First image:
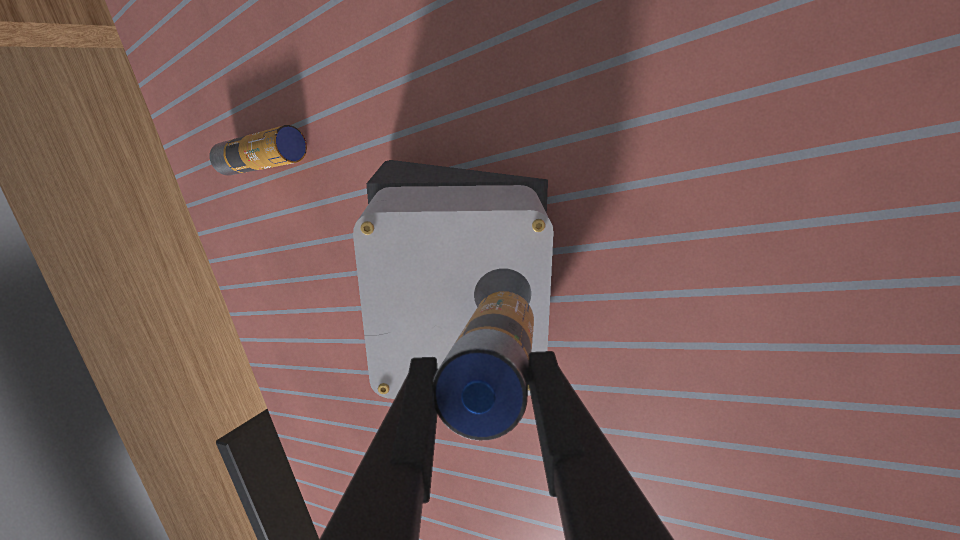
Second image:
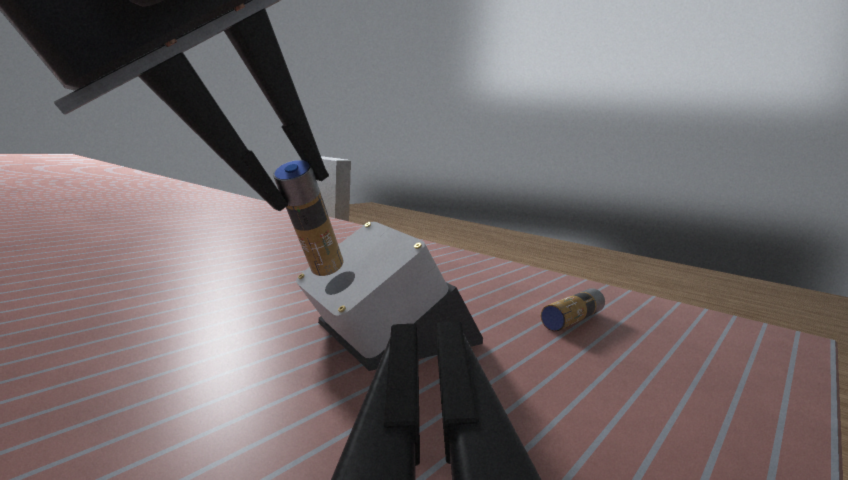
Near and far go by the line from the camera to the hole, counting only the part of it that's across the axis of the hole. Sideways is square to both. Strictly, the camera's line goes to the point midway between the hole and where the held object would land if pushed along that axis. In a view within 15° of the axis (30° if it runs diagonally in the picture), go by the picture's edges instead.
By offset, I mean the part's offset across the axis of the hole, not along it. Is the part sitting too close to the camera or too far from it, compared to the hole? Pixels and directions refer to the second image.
Too far
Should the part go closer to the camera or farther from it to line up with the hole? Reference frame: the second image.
Closer
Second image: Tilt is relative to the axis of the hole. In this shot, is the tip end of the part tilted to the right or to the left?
It's tilted to the left.
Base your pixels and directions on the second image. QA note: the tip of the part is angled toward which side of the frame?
Left
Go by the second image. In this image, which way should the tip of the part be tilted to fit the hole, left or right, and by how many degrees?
Right, 11 degrees
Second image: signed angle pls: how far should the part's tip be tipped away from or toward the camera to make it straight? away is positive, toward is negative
-14°
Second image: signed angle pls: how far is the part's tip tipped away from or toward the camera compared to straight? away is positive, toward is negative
+14°
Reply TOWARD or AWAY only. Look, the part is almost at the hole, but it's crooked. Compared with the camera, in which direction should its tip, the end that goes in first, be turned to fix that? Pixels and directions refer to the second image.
TOWARD
